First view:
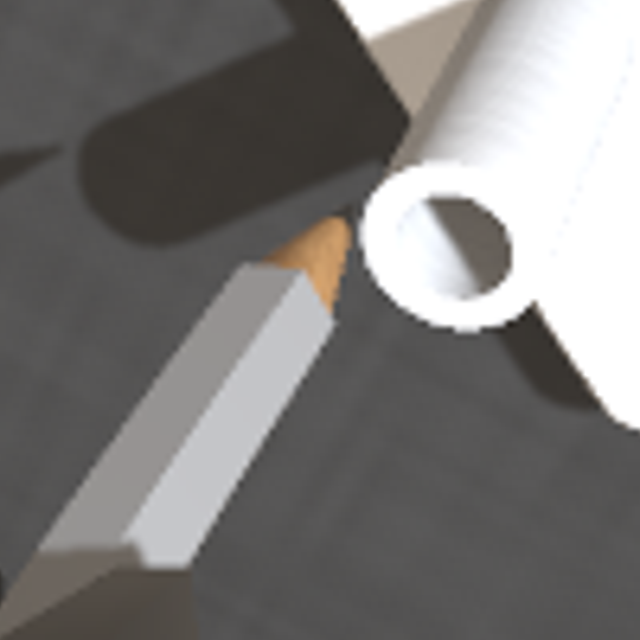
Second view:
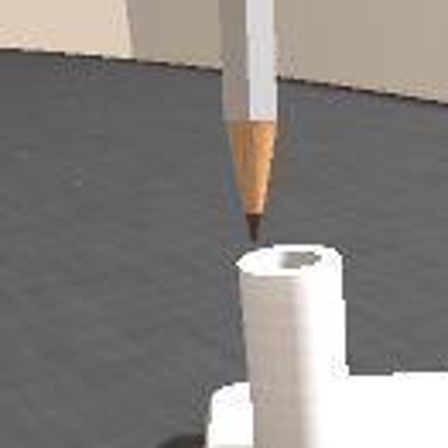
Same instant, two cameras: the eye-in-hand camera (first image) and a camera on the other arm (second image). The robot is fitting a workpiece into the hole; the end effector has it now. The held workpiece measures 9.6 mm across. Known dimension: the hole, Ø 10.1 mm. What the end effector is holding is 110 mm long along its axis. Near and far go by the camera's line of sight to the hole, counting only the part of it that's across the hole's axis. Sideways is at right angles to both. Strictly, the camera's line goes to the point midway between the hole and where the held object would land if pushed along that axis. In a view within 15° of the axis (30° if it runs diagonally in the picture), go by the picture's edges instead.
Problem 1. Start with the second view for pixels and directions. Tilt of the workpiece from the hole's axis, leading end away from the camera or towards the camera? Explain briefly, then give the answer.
If it were straight, the workpiece would be seen about 74° from end-on
It's seen about 80° from end-on
Its rear end leans 80 - 74 = 6° away from the camera, so its leading end points towards the camera
Final answer: towards
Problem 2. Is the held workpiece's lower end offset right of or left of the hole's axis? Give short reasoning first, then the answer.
Leading end at [254, 242], hole at [289, 259]
Gap along the axis ≈ 1.1 mm
Pushed straight in, it lands at [254, 248]
Its miss has a component of 33.3 px left
Scale that way ≈ 6.33 px/mm
Offset = 33.3 / 6.33 = 5.3 mm
Final answer: left
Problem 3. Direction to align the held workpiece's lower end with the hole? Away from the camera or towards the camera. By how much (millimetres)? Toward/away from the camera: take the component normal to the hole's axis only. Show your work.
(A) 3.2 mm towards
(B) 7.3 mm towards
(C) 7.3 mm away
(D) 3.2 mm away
The second view: leading end at [254, 242], hole at [289, 259]
The first view: leading end at [351, 207], hole at [454, 247]
Let g be the gap along the axis, d the offset away from the second view's camera, and s the offset to the right in the second view
s ≈ -5.3 mm
In the second view it looks 3.2 mm out along the axis: 0.96 g + 0.29 d = 3.2
In the first view it looks -9.1 mm across the axis (right is positive): -0.82 d + 0.58 s = -9.1
Solving: g = 1.1 mm, d = 7.3 mm
Final answer: B
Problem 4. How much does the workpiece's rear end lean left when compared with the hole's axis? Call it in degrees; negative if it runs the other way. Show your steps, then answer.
Leading end at [254, 242]
30 mm back along its center line: [248, 54]
If it were straight, that would be at [235, 55]
The difference has a component of 12.6 px right
At about 6.46 px/mm, that's 12.6 / 6.46 = 2.0 mm
Its rear end leans asin(2.0 / 30) = 4° that way, so its leading end points left
Final answer: -4
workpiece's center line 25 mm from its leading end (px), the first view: [252, 350]
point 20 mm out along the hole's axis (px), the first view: [388, 390]
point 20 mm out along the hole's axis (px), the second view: [278, 131]
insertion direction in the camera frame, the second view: [0.13, 0.89, 0.44]
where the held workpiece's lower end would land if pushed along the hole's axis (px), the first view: [354, 200]
